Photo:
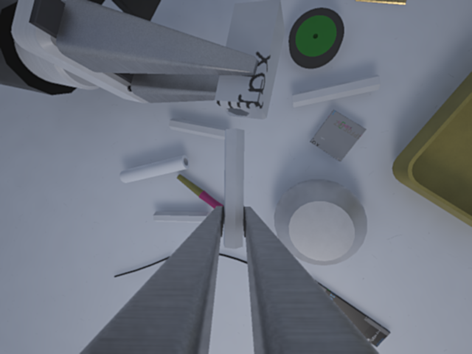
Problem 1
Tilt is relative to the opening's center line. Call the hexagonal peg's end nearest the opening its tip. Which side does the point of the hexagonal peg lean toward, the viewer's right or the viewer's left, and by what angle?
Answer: The viewer's left, 11.1°
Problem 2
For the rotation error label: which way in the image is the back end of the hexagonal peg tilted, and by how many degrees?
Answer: Right, 11.1°
